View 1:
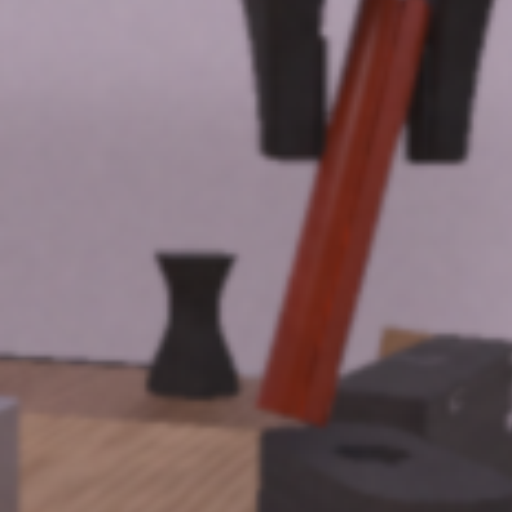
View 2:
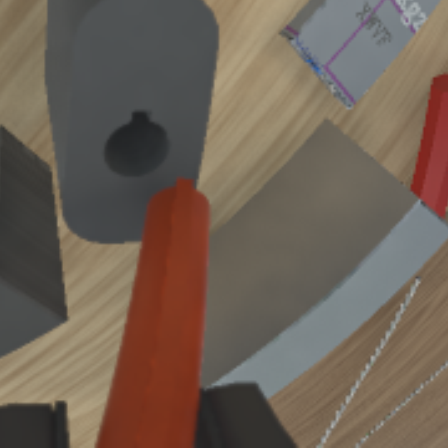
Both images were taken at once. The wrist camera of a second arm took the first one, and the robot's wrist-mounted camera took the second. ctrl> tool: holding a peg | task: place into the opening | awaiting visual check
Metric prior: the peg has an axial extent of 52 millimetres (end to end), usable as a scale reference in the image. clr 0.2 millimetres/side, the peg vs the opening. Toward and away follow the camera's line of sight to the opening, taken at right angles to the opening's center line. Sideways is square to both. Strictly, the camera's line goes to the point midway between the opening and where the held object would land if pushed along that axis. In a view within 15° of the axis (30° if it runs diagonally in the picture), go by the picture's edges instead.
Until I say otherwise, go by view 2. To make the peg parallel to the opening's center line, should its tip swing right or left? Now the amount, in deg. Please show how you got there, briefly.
Tip at (178, 209)
30 mm back along its center line: (155, 386)
If it were straight, that would be at (248, 365)
The difference has a component of 94.4 px left
At about 10.3 px/mm, that's 94.4 / 10.3 = 9.2 mm
Its rear end leans asin(9.2 / 30) = 18° that way, so its tip points right
So: Left, 18°
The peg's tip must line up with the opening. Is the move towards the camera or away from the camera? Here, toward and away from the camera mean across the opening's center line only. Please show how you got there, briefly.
View 2: tip at (178, 209), opening at (137, 149)
View 1: tip at (289, 418), opening at (372, 452)
Let g be the gap along the axis, d the offset away from view 2's camera, and s the offset to the right in view 2
s ≈ 1.9 mm
In view 2 it looks 10.7 mm out along the axis: 0.54 g + 0.84 d - 0.02 s = 10.7
In view 1 it looks 3.5 mm out along the axis: 0.98 g + 0.13 d - 0.16 s = 3.5
Solving: g = 2.4 mm, d = 11.2 mm
So: Towards
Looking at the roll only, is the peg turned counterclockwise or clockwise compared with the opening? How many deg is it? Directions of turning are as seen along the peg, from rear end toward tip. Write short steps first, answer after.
Across its tip, its midline runs from (147, 206) to (209, 211)
Matched to the opening, that would run from (147, 206) to (209, 211)
So it's rolled about 0°
So: 0°
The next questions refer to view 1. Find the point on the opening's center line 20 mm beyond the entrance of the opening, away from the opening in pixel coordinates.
(379, 277)
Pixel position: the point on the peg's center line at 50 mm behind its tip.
(391, 14)
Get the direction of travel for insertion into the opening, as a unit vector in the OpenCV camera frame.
[0.00, 0.98, 0.22]
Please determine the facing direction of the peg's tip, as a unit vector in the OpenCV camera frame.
[-0.26, 0.96, 0.05]
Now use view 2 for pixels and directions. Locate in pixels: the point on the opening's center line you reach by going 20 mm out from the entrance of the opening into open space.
(173, 238)
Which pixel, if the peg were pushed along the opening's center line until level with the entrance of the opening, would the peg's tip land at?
(174, 200)
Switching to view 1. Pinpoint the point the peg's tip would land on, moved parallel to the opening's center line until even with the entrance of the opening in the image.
(288, 438)
